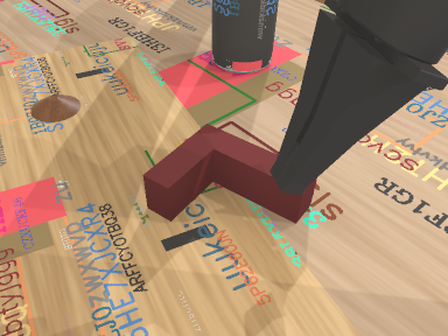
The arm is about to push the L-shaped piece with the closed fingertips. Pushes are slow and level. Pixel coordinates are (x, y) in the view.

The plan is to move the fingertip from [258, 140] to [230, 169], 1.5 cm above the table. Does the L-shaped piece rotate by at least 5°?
No
